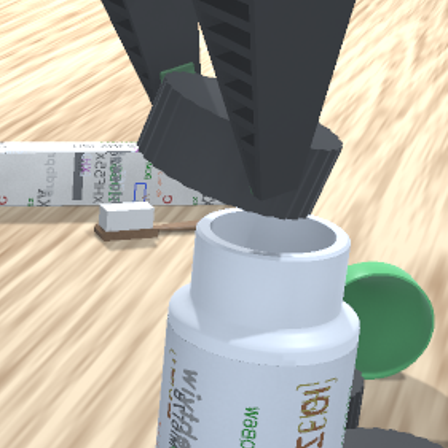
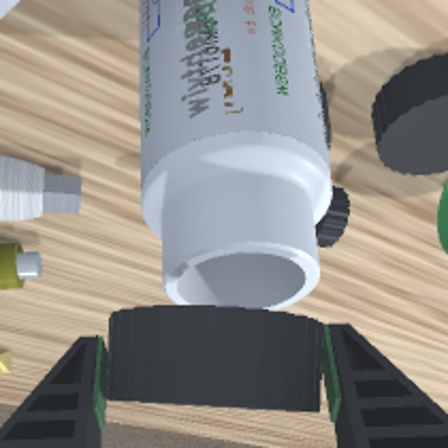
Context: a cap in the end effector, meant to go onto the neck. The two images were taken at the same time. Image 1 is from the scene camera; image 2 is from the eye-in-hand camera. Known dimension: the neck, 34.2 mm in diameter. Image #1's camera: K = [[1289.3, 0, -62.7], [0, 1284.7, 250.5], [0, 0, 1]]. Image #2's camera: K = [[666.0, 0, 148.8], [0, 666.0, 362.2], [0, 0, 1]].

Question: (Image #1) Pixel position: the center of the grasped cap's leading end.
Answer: (223, 176)
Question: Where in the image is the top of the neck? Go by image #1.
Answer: (272, 230)
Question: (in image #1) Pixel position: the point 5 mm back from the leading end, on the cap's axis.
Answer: (232, 155)
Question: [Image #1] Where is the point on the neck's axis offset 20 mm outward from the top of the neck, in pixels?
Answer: (282, 146)
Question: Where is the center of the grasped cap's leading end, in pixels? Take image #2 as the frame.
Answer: (215, 321)
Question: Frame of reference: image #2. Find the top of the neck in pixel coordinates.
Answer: (240, 285)
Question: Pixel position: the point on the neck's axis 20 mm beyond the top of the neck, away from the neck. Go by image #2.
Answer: (246, 370)
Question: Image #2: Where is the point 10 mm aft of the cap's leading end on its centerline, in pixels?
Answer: (212, 374)
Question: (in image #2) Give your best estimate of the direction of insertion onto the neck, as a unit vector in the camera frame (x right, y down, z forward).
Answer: [-0.01, -0.93, 0.36]
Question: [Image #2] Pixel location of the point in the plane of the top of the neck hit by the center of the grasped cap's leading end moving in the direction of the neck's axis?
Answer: (211, 248)
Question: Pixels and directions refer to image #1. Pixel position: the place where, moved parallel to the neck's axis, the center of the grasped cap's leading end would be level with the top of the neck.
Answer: (216, 245)
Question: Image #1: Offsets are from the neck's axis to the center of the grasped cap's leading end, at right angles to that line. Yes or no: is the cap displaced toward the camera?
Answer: Yes
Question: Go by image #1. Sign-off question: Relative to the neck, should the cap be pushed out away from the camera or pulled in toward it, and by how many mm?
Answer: Out away from the camera, 13.0 mm
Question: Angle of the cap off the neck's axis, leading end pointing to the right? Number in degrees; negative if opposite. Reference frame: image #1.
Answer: -17
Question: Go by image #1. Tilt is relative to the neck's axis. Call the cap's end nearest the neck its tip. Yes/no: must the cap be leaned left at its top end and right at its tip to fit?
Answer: yes
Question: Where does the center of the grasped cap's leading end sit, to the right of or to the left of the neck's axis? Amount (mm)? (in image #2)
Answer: 5.5 mm left
